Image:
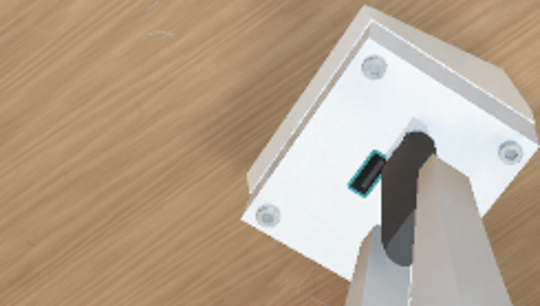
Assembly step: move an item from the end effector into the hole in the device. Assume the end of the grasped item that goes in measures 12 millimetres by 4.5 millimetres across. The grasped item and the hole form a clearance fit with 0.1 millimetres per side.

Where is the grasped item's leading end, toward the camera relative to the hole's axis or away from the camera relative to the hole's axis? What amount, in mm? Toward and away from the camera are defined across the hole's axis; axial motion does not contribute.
toward, 14.3 mm
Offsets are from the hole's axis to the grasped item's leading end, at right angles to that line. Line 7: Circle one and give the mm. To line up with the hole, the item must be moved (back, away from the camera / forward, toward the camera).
Back, away from the camera, 14.3 mm
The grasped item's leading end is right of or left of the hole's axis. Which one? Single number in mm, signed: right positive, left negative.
8.5
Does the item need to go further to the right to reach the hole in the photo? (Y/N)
N
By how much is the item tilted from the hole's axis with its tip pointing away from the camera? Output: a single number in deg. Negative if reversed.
6
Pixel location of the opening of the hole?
(369, 173)
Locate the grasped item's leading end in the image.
(406, 139)
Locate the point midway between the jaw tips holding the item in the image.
(414, 205)
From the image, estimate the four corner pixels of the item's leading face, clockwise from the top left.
(413, 116), (427, 125), (400, 162), (385, 153)
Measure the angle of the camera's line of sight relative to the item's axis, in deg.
22°
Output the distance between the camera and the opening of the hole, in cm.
21.3 cm
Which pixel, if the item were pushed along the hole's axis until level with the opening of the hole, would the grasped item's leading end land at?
(407, 128)
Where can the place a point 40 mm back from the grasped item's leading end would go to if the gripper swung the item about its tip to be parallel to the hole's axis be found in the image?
(400, 232)
